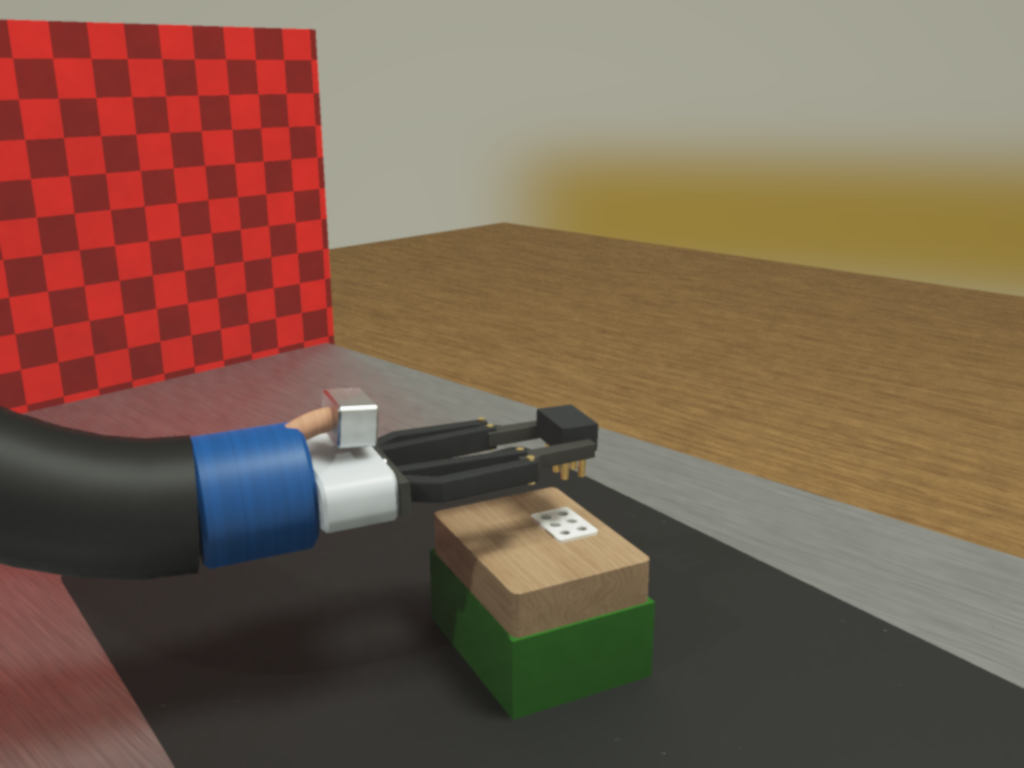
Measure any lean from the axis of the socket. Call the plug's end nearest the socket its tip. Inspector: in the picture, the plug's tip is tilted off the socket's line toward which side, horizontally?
Left

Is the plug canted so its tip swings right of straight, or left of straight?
Left

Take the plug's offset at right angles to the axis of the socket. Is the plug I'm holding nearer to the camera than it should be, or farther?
It's farther than it should be.

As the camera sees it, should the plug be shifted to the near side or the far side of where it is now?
the near side

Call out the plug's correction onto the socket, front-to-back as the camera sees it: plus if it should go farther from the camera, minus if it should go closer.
-21 mm
